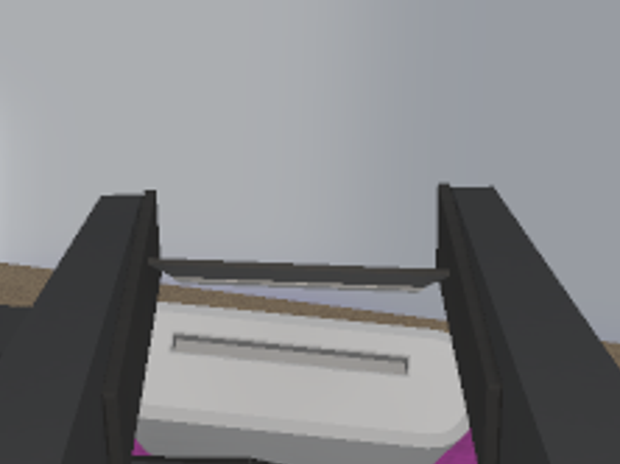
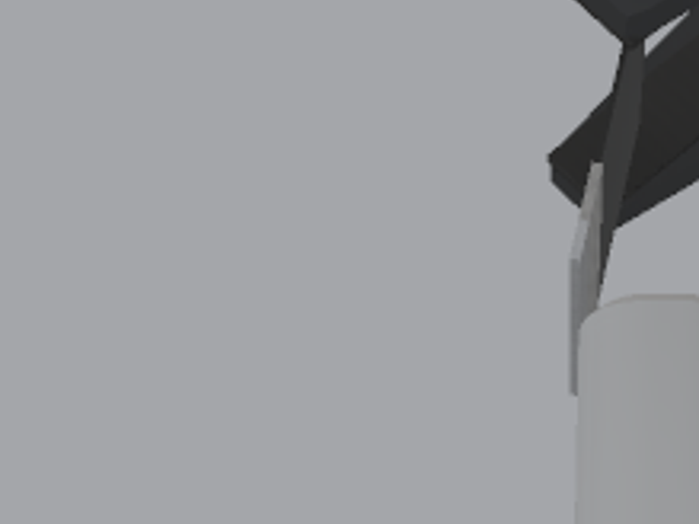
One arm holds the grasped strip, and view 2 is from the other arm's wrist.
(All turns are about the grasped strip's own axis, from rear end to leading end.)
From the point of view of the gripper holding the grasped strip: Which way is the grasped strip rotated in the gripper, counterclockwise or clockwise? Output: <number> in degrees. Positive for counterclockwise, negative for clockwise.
-3
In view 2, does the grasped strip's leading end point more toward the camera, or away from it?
toward
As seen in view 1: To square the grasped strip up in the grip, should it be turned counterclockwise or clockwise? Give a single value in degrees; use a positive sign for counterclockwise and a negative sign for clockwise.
3
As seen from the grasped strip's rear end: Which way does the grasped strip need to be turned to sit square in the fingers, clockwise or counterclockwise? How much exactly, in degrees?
3° counterclockwise
